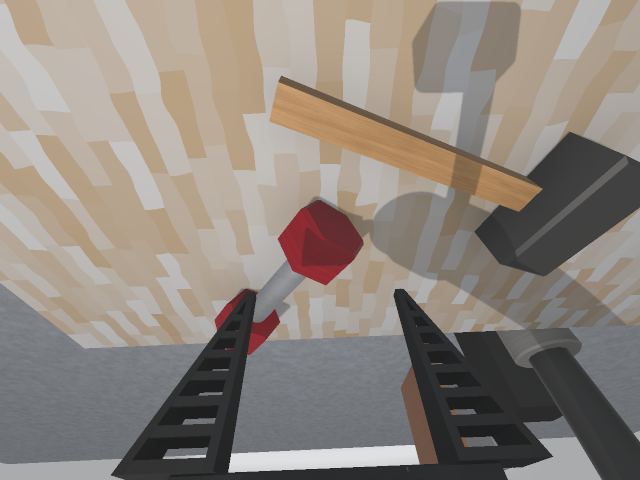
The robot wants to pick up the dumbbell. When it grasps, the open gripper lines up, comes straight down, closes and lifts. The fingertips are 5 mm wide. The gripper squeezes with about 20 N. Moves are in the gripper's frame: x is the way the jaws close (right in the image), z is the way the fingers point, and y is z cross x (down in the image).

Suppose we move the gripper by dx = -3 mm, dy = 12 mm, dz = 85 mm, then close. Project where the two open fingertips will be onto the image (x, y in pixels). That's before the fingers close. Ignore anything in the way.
(271, 214) and (359, 213)

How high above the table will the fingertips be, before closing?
26 mm

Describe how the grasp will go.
It slips out as the fingers close.

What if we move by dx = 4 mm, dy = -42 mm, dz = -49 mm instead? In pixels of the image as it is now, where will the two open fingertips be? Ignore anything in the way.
(208, 354) and (499, 346)

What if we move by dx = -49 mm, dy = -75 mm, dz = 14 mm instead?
(74, 117) and (282, 118)
